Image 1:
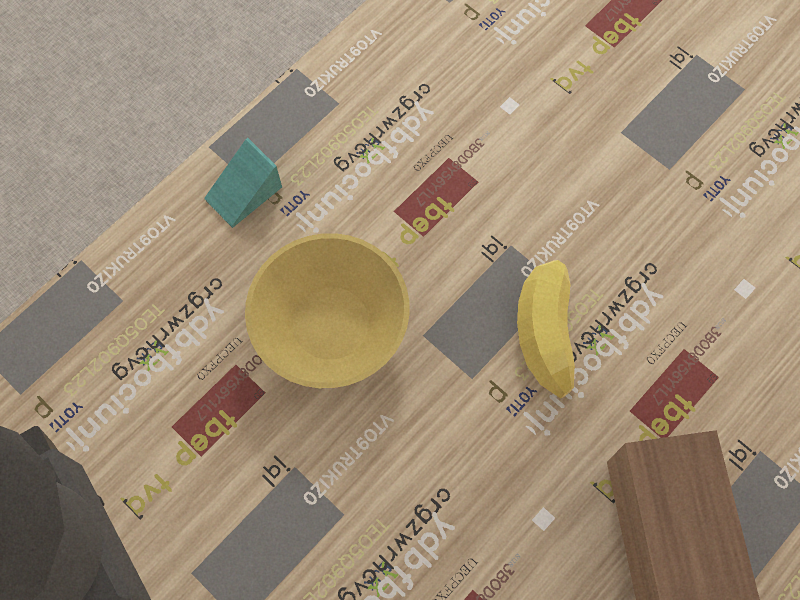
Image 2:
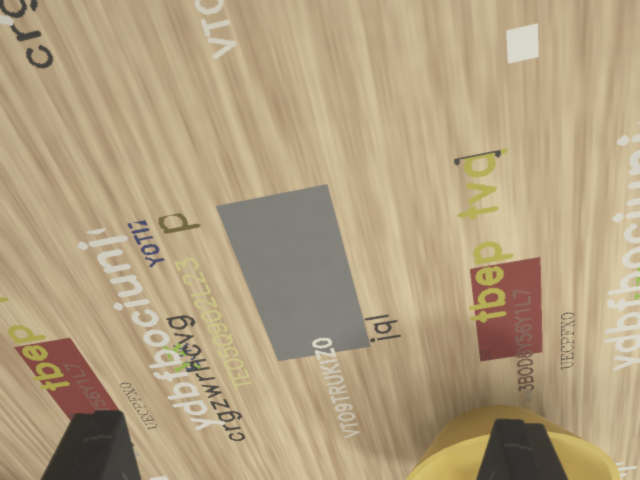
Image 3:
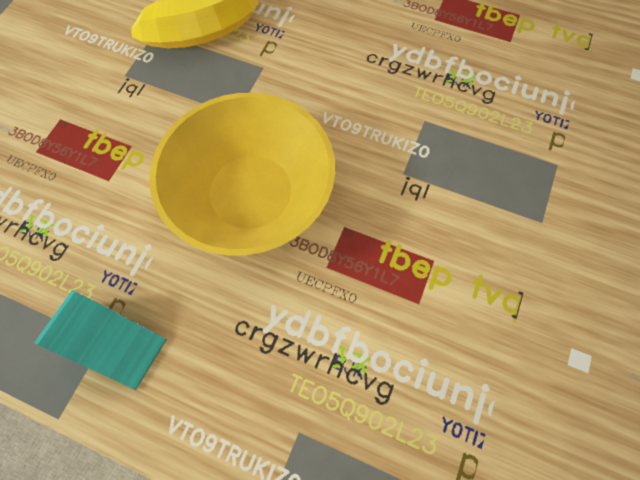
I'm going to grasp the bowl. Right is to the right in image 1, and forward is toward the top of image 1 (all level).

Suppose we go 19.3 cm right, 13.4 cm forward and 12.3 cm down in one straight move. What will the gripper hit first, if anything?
The bowl
